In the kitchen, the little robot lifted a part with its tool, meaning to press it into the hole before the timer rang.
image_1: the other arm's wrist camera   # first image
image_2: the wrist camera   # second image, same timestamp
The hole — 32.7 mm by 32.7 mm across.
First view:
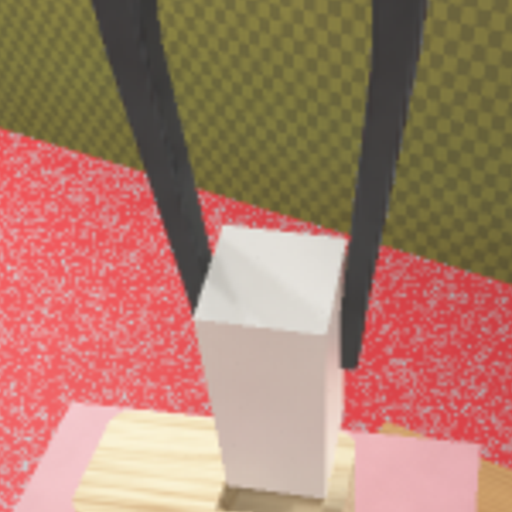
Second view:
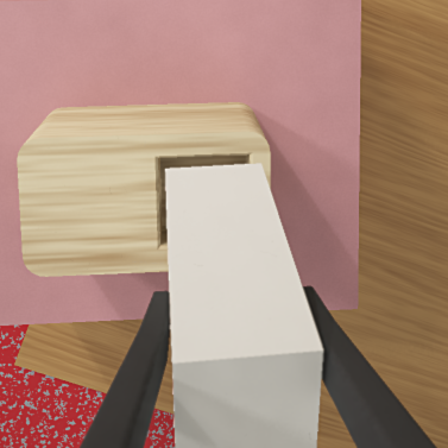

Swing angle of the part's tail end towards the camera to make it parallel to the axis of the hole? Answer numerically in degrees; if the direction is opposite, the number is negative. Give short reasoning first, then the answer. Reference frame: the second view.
If it were straight, the part would be seen about 24° from end-on
It's seen about 36° from end-on
Its tail end leans 36 - 24 = 12° farther from the camera, so its tip points closer to the camera
Final answer: 12
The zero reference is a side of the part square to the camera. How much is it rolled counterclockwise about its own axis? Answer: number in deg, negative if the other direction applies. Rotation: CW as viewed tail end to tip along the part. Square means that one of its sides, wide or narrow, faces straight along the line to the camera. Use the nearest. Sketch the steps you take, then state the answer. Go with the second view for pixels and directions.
Across its tip, its midline runs from [166, 210] to [260, 204]
Square to the camera, that would run from [167, 215] to [260, 199]
So it's rolled about 8° clockwise
Final answer: -8
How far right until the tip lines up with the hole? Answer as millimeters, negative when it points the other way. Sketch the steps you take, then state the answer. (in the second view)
Tip at [213, 207], hole at [205, 201]
Gap along the axis ≈ 10.6 mm
Pushed straight in, it lands at [212, 194]
Its miss has a component of 8.0 px right
Scale that way ≈ 2.8 px/mm
Offset = 8.0 / 2.8 = 2.9 mm
Final answer: -2.9
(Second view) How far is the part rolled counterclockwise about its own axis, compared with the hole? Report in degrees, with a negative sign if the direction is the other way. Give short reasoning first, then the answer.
Across its tip, its midline runs from [166, 210] to [260, 204]
Matched to the hole, that would run from [166, 210] to [260, 204]
So it's rolled about 0°
Final answer: 0
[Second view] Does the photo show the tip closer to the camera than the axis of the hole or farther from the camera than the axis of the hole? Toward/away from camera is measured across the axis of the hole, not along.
Closer
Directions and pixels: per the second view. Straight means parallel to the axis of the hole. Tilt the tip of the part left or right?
Right
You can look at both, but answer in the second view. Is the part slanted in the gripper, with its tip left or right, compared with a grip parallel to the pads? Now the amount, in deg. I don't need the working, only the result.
4° left
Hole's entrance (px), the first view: [278, 477]
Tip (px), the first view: [285, 450]
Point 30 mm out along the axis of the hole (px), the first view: [272, 409]
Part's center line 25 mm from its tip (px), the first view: [282, 403]
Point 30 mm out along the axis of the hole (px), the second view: [208, 242]
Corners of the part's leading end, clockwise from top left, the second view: [165, 168], [261, 163], [259, 243], [167, 249]
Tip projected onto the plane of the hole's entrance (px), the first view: [287, 473]
